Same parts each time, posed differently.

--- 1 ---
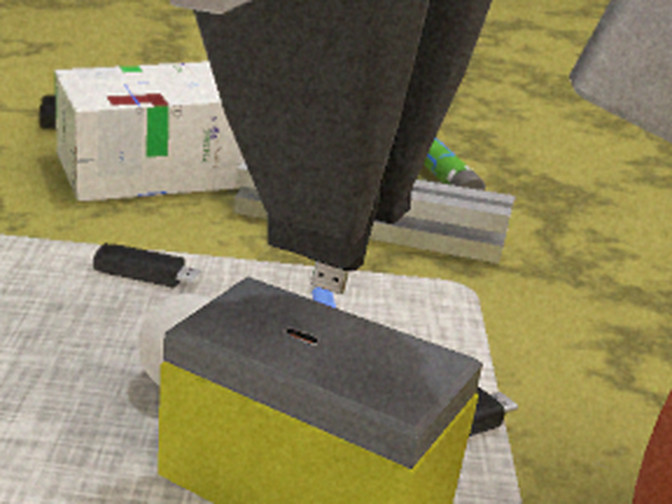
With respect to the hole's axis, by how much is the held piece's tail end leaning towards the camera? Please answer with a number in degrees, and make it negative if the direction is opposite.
-8

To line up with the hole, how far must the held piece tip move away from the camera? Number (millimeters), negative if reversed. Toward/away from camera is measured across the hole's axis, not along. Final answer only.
-3.3

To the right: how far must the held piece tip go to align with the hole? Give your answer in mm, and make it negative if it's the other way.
-4.5

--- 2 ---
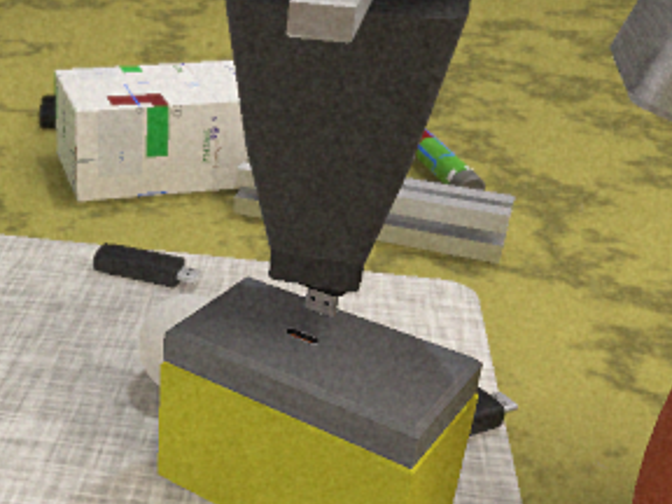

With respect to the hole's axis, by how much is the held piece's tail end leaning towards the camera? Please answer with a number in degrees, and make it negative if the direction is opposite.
-3

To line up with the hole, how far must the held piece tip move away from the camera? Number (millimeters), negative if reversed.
-6.9

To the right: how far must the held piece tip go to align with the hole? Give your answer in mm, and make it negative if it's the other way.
-3.6
